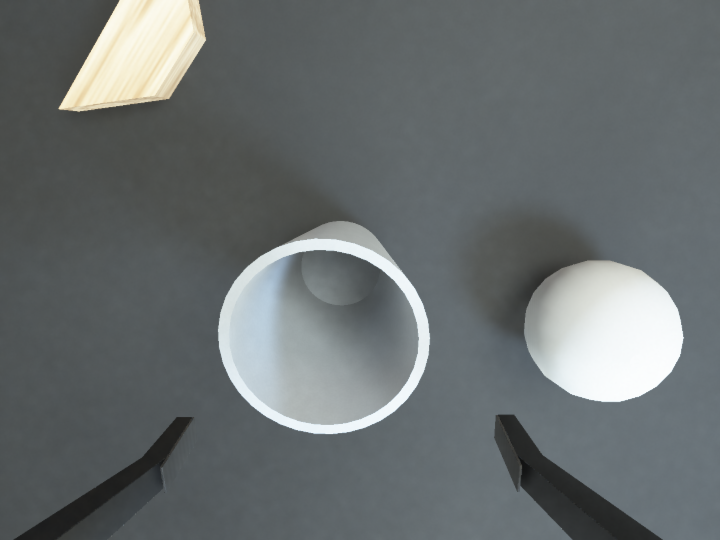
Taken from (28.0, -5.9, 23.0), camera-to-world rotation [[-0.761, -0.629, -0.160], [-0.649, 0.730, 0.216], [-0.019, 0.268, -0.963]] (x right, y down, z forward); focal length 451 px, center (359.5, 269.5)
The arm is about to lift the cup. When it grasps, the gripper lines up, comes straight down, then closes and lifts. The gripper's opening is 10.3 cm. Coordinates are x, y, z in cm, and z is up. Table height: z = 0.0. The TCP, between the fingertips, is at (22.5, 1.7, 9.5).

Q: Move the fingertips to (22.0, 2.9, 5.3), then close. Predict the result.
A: The fingers miss it, and close on air.

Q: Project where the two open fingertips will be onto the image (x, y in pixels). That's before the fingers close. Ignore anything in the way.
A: (224, 394) and (457, 392)

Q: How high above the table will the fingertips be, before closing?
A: 5.3 cm

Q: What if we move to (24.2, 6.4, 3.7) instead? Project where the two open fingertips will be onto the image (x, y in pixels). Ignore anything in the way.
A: (156, 399) and (368, 397)

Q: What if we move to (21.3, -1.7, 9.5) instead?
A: (283, 380) and (595, 377)
